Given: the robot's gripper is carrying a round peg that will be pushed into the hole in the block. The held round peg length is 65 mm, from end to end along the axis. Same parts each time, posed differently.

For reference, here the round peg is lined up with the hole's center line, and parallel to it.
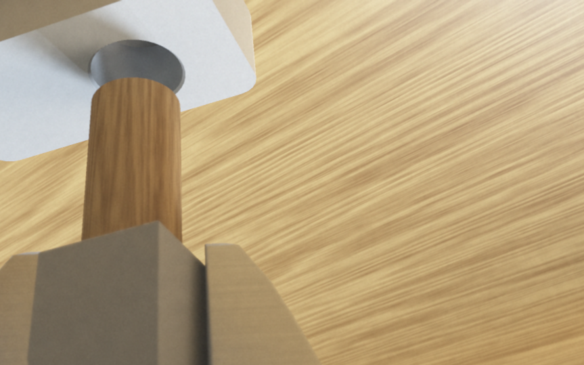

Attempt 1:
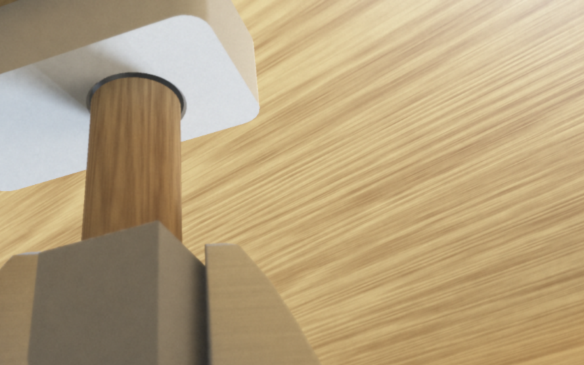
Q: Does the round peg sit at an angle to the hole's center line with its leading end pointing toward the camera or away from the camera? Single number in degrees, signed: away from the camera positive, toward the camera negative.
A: 0
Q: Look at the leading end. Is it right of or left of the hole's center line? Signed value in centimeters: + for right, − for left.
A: -0.02
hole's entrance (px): (137, 105)
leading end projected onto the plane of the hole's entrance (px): (136, 105)

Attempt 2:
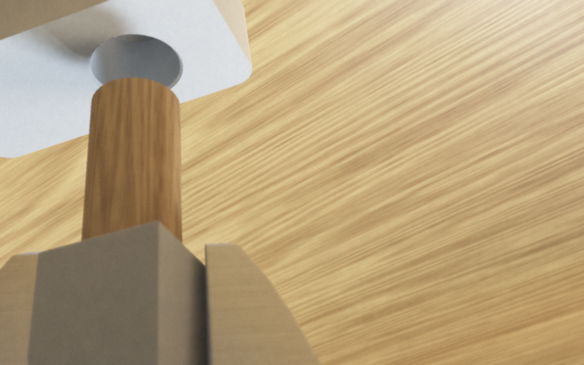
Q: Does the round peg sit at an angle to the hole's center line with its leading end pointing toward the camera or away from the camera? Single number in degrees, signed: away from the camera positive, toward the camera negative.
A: 0
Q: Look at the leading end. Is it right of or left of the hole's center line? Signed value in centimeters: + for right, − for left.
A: -0.01
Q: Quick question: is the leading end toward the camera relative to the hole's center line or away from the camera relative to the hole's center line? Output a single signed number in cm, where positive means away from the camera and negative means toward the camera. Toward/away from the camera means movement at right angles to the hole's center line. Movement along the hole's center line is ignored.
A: -0.21
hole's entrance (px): (136, 68)
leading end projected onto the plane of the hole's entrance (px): (135, 61)

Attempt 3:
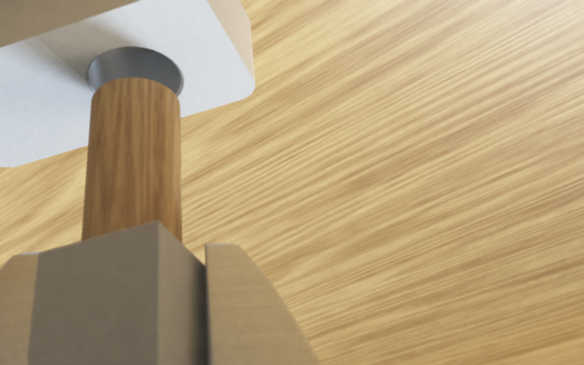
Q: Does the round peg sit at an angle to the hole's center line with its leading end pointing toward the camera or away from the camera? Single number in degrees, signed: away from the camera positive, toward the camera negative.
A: 0
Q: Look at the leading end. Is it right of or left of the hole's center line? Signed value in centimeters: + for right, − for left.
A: 0.03
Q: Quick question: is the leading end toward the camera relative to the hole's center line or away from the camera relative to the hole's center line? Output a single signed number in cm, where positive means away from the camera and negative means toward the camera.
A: 0.00
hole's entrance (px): (135, 80)
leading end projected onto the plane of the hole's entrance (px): (137, 80)

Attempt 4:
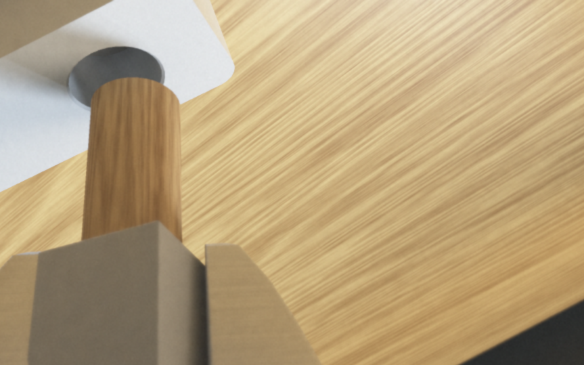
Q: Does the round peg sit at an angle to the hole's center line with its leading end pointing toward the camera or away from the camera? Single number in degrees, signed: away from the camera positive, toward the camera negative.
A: 1
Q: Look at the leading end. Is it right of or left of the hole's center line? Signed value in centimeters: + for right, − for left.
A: 0.25
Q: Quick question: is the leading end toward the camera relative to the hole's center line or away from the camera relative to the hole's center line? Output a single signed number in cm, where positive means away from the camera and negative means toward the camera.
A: 0.13
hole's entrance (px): (116, 81)
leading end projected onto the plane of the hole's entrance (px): (129, 83)

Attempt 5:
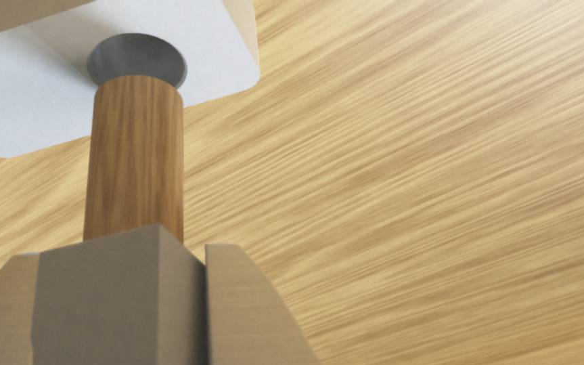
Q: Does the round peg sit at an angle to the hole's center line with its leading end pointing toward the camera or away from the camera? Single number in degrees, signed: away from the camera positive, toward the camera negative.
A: -2
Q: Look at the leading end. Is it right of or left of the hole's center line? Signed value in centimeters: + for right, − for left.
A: 0.05
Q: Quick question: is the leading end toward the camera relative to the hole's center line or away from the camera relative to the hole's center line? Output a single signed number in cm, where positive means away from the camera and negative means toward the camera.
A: 0.33
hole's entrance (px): (137, 68)
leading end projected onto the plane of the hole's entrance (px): (139, 79)

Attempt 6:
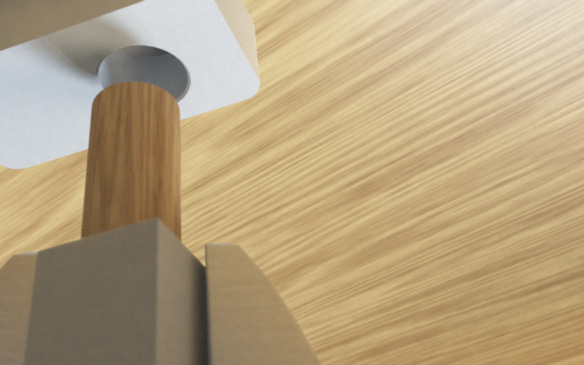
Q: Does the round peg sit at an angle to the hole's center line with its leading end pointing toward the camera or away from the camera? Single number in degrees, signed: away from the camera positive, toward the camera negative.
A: 0
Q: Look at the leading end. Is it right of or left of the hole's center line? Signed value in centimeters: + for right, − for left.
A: -0.13
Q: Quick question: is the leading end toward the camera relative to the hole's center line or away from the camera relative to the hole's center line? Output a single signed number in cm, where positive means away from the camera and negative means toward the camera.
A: -0.13
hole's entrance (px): (143, 80)
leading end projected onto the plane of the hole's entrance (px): (137, 75)

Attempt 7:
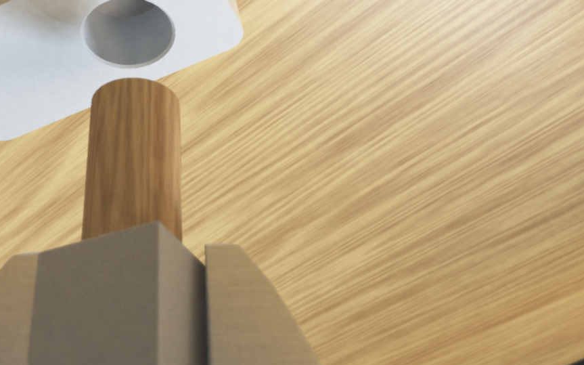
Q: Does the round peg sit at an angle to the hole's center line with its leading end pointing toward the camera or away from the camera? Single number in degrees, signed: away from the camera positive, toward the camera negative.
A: -3
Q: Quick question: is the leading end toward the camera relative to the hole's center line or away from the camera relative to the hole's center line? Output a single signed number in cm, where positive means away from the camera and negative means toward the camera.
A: 0.22
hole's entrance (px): (128, 34)
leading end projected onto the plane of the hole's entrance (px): (128, 42)
